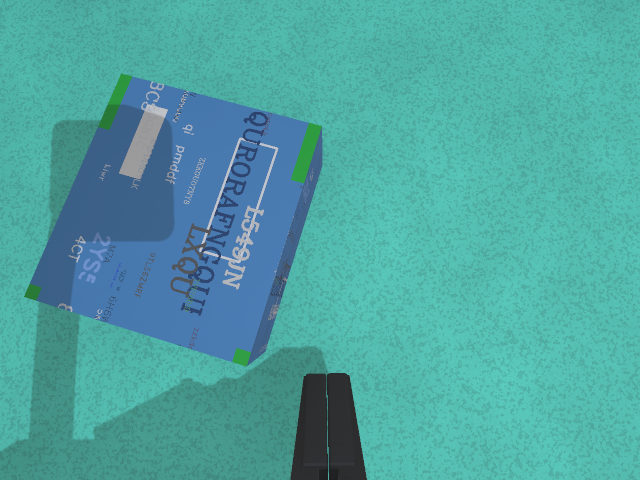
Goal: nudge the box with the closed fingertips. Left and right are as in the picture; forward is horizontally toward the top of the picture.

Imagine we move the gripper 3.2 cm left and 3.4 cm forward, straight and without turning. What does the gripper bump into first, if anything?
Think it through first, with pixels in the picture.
Path of the gripper's tip: [326, 388] to [241, 292]
Height above the table: 1.4 cm to 1.4 cm
After 2.2 cm, a finger hits the box at [263, 329].
Answer: The box

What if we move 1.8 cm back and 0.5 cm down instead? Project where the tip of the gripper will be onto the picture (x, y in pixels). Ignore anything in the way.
[327, 438]
